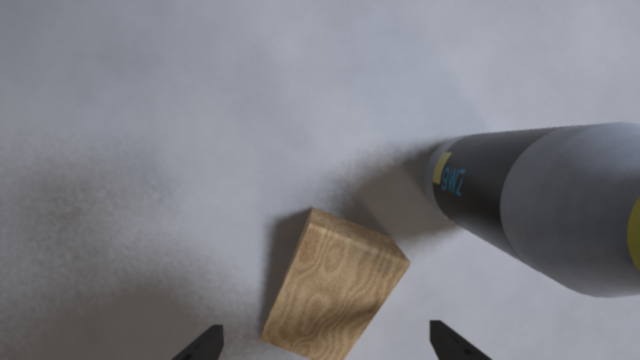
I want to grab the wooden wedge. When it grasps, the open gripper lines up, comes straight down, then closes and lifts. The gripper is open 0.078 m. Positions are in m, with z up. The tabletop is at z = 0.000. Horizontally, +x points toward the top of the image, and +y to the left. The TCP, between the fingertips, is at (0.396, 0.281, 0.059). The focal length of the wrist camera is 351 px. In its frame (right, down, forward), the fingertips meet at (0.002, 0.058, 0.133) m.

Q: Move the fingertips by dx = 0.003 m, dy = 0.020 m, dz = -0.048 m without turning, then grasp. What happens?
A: A finger hits the wooden wedge on the way in.

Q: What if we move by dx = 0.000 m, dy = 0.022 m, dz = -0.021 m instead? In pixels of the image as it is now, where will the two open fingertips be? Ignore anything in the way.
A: (187, 309) and (365, 305)

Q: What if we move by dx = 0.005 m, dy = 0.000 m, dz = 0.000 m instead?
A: (223, 323) and (430, 318)

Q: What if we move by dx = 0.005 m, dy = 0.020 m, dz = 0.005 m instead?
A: (165, 327) and (379, 322)

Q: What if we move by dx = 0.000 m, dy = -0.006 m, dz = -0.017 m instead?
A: (247, 314) and (430, 310)
